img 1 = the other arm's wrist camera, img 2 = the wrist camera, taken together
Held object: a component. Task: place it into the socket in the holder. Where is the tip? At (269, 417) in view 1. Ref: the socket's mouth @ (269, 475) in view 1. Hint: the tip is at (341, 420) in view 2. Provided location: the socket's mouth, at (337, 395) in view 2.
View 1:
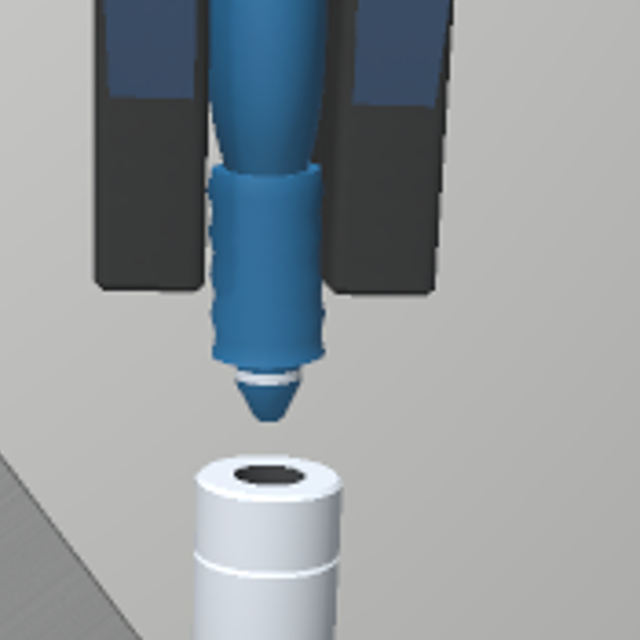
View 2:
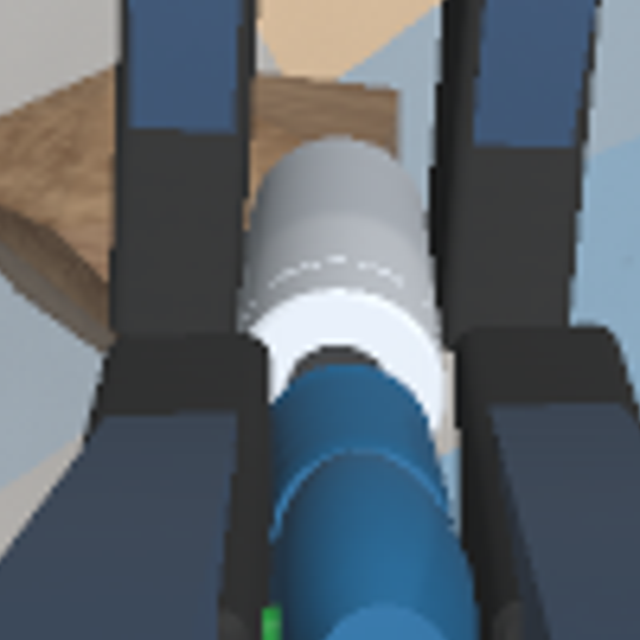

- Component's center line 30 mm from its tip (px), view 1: (264, 26)
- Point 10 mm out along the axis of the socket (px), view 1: (273, 353)
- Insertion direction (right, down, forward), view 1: [-0.04, 0.94, 0.35]
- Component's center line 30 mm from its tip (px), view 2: (373, 604)
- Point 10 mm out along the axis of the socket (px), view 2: (337, 451)
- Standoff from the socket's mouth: 4.8 mm
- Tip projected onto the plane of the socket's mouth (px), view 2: (341, 394)
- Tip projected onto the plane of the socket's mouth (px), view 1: (267, 475)
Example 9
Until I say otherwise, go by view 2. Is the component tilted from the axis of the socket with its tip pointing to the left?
Yes
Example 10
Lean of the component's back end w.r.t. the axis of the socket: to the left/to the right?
Right
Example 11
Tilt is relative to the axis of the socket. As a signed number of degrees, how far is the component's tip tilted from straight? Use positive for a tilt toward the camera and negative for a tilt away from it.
-2°
